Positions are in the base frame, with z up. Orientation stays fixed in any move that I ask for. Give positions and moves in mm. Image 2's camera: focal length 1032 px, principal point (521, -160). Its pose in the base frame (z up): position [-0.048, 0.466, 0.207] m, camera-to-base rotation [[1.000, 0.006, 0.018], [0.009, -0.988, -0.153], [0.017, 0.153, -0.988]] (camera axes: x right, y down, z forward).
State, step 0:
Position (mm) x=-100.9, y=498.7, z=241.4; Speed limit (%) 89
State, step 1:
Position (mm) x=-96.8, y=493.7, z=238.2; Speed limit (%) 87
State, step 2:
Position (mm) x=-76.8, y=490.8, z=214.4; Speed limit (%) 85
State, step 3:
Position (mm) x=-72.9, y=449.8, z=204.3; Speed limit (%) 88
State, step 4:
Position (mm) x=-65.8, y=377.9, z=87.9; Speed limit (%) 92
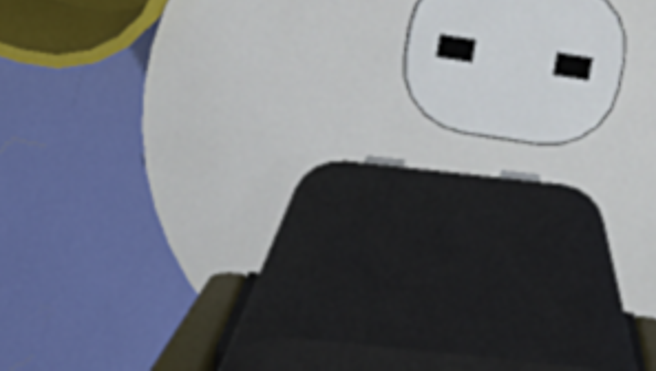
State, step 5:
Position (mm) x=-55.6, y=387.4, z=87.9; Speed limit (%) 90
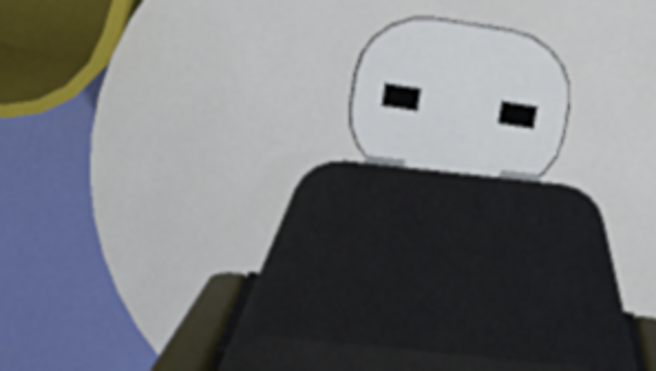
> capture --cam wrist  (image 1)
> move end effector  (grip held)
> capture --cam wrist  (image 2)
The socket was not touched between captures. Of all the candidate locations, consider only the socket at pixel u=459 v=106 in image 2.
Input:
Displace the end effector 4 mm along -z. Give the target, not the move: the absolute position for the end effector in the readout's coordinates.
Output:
x=-55.6, y=387.4, z=83.9
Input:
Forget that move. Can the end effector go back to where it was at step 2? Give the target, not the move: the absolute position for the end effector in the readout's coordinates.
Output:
x=-76.8, y=490.8, z=214.4
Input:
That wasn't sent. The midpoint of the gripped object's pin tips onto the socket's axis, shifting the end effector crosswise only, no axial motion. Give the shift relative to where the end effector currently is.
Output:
x=0.2, y=1.3, z=0.0
